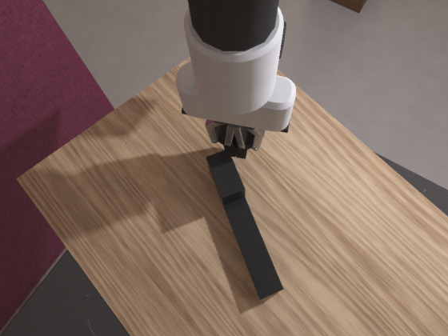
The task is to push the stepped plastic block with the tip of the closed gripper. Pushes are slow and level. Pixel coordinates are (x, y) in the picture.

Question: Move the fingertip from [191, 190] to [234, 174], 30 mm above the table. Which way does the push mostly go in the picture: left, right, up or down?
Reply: right

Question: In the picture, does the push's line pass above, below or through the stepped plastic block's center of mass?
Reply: Above it

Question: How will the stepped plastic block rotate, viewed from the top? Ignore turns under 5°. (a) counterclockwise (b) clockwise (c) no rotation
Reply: b
